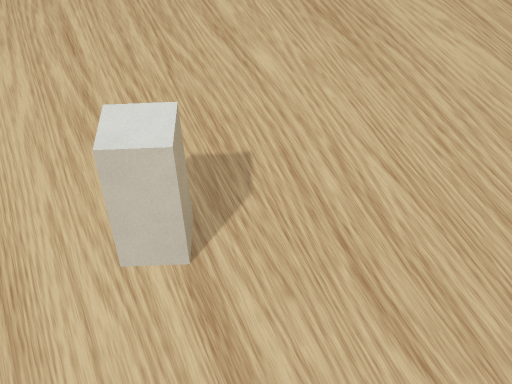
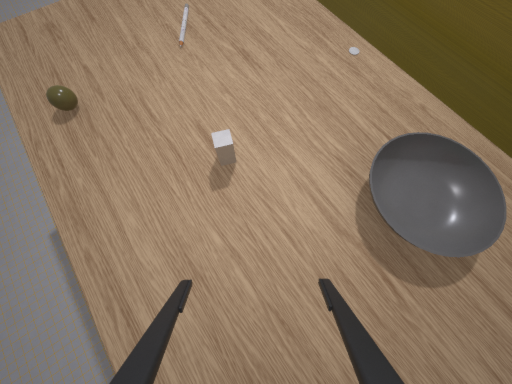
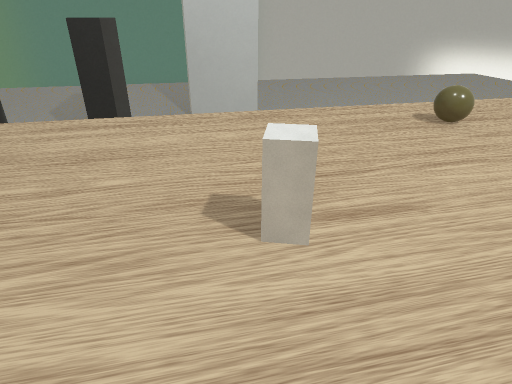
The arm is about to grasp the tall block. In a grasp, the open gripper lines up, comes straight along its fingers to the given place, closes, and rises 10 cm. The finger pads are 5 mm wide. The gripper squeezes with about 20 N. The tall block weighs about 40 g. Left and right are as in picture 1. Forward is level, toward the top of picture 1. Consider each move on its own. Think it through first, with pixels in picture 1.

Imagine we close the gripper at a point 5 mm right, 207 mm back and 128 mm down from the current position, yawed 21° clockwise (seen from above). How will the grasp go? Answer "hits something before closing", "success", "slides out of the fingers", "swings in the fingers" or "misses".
Open fingertips: [64, 171] and [261, 268]
Their height above the table: 25 mm
Way in: clear.
The fingers overlap it by 43 mm from their tips.
Width at the pads: 37 mm
Once gripped, the pads press on it head-on.
Weight: about 40 g
Center of mass: [147, 187]
The pads can hold that.
Answer: success

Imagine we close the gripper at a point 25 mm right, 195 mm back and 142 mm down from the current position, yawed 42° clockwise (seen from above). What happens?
Open fingertips: [154, 157] and [283, 295]
Their height above the table: 11 mm
Way in: clear.
The fingers overlap it by 2 mm from their tips.
They only catch its edge, so the first finger pushes it aside.
Answer: A finger catches its edge, and pushes it aside.

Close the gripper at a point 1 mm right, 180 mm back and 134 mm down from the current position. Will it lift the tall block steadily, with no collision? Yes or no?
Open fingertips: [46, 166] and [270, 196]
Their height above the table: 20 mm
Way in: clear.
The fingers overlap it by 6 mm from their tips.
They meet a corner or a slope.
That's too steep for friction to hold.
Answer: No

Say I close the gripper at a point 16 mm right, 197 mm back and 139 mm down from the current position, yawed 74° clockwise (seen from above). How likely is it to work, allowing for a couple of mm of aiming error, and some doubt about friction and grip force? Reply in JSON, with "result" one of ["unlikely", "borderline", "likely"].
Open fingertips: [192, 143] and [186, 316]
Their height above the table: 14 mm
Way in: clear.
The fingers overlap it by 2 mm from their tips.
They meet a corner or a slope.
That's too steep for friction to hold.
Answer: {"result": "unlikely"}

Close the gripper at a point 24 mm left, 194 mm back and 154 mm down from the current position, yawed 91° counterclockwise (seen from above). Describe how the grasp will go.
Open fingertips: [50, 334] and [137, 166]
Their height above the table: -1 mm
Way in: a finger hits the table at [133, 163].
Answer: A finger hits the table on the way in.

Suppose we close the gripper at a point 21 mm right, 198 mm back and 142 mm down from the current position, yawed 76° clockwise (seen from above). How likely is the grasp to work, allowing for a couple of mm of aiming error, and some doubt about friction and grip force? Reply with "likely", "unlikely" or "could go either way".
Open fingertips: [208, 149] and [197, 323]
Their height above the table: 11 mm
Way in: clear.
Between the pads: nothing. They close 6 mm to the side of it.
Answer: unlikely

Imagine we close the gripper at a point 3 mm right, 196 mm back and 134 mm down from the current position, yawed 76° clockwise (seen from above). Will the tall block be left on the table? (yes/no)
Open fingertips: [165, 132] and [142, 305]
Their height above the table: 19 mm
Way in: clear.
The fingers overlap it by 23 mm from their tips.
Width at the pads: 25 mm
Once gripped, the pads press on it head-on.
Weight: about 40 g
Center of mass: [147, 187]
The pads can hold that.
Answer: no
